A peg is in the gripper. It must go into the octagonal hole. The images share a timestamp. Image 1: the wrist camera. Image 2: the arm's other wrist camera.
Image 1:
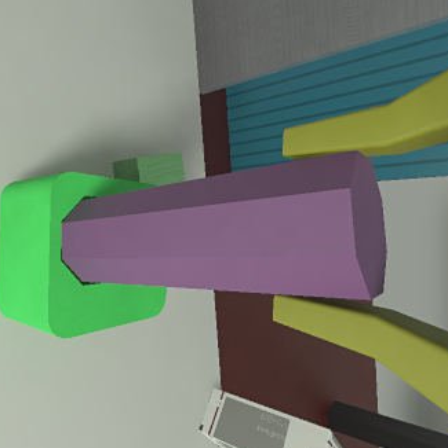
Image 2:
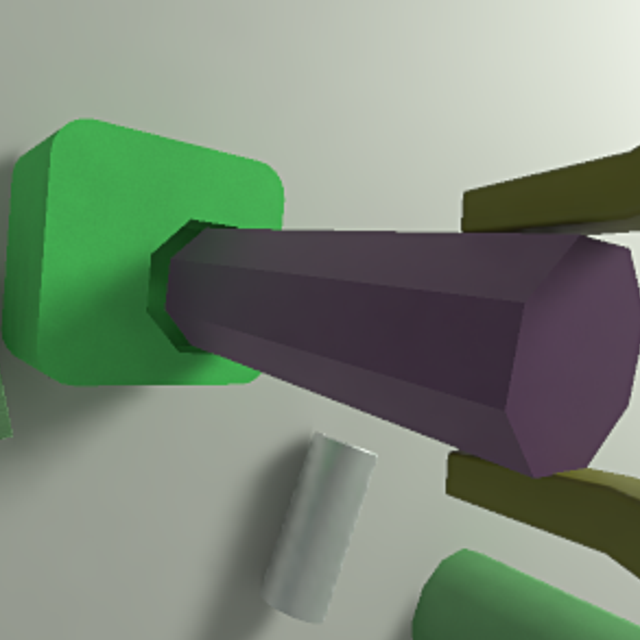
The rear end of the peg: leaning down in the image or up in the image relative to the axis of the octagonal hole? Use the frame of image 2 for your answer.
down
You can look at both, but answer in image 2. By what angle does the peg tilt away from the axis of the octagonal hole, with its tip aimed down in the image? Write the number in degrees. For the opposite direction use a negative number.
-4
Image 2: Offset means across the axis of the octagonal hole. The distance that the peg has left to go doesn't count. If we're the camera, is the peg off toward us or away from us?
away from us
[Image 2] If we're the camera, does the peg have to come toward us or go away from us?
toward us
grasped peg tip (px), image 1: [94, 240]
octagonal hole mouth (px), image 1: [97, 240]
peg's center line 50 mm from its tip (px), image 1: [187, 235]
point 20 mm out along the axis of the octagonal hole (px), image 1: [129, 241]
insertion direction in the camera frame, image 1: [-0.72, 0.02, 0.69]
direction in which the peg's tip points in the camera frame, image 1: [-0.73, 0.09, 0.68]
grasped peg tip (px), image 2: [219, 289]
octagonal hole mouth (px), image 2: [208, 288]
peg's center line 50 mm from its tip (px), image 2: [331, 311]
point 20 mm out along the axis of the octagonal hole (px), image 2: [246, 291]
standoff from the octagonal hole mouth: 1 mm
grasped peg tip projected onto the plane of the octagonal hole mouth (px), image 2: [217, 289]
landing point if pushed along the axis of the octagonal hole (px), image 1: [92, 240]
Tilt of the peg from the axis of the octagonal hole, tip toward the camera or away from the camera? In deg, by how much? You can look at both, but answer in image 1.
0°
